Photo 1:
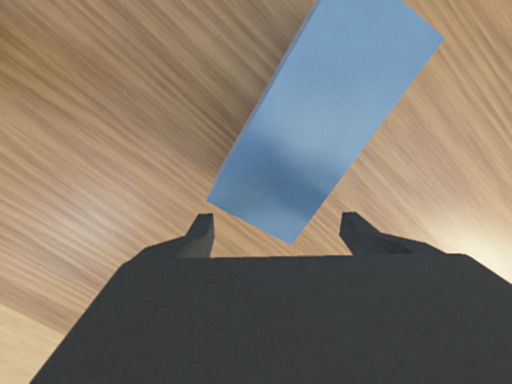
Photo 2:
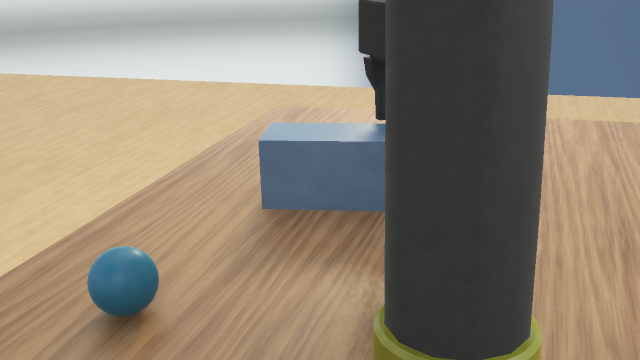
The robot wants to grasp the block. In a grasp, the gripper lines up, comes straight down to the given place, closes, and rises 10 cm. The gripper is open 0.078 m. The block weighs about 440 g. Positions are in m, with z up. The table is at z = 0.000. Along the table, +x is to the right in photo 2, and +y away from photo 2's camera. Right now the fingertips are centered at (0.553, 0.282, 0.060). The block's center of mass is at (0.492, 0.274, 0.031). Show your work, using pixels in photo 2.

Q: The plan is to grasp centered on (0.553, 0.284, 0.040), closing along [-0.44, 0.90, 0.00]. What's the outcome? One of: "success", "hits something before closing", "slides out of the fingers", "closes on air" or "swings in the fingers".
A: Open fingertips: (386, 139) and (435, 161)
Their height above the table: 0.040 m
Way in: clear.
The fingers overlap it by 0.021 m from their tips.
They meet a corner or a slope.
That's too steep for friction to hold.
Answer: slides out of the fingers
